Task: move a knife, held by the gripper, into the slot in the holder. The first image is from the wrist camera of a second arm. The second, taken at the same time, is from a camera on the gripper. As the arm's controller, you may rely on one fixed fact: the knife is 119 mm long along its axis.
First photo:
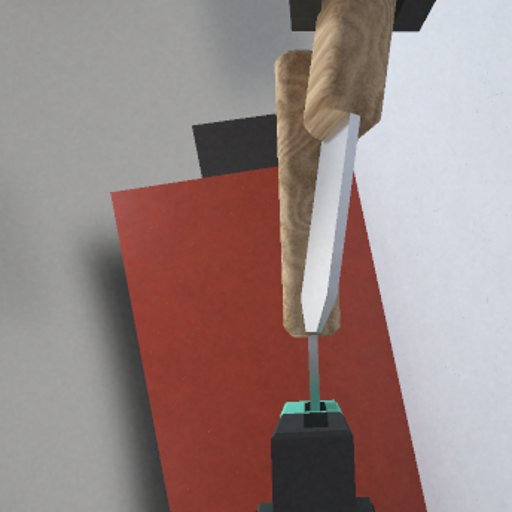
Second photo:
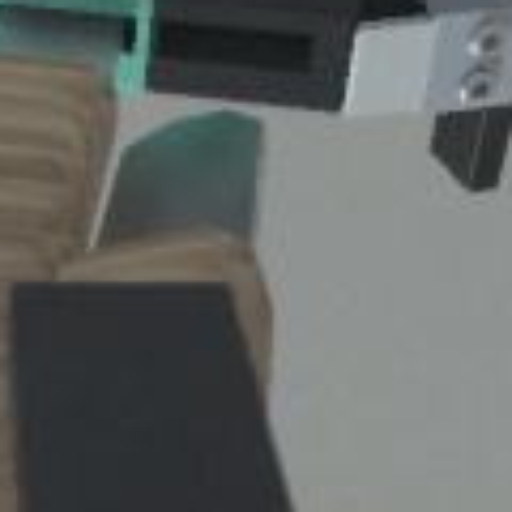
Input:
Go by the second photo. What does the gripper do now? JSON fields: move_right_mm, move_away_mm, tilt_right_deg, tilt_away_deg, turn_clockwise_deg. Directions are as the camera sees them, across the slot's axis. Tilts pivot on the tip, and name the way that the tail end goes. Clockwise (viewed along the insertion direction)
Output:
{"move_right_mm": 2.9, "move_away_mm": 0.0, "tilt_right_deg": 1, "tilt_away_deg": 10, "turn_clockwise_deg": 20}
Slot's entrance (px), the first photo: (316, 419)
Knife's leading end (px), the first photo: (313, 332)
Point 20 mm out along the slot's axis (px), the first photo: (312, 327)
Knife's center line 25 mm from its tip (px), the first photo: (327, 223)
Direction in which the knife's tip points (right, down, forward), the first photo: [-0.13, 0.99, -0.04]
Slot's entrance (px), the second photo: (234, 46)
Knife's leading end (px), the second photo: (199, 119)
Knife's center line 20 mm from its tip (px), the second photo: (186, 185)
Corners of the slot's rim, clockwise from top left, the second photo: (159, 19), (315, 35), (309, 74), (155, 57)
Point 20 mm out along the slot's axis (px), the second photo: (223, 126)
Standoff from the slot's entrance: 19 mm
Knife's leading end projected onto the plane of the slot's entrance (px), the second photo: (211, 43)
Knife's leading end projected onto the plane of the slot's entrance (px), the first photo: (316, 417)
